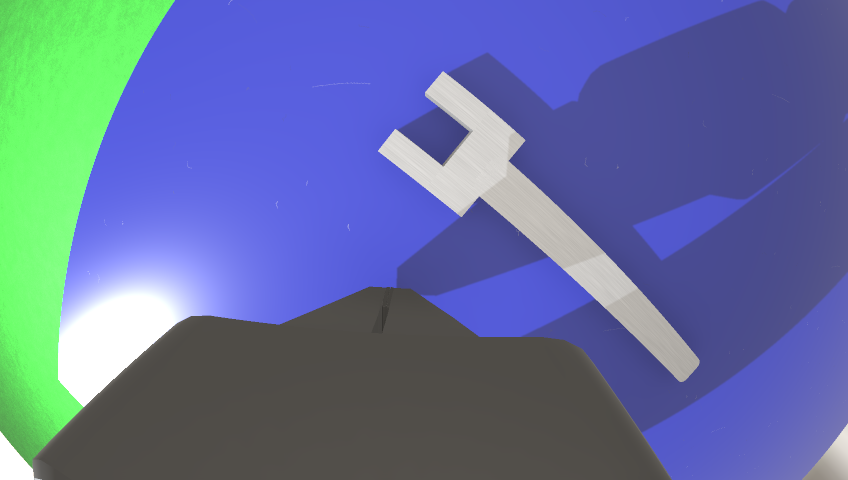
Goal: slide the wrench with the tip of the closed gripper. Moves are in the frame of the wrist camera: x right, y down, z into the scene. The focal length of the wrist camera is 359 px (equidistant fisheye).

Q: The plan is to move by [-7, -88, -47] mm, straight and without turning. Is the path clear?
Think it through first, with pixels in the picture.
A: Path of the gripper's tip: [390, 299] to [356, 34]
Height above the table: 5 mm to 27 mm
Nothing is in the way.
Answer: Yes
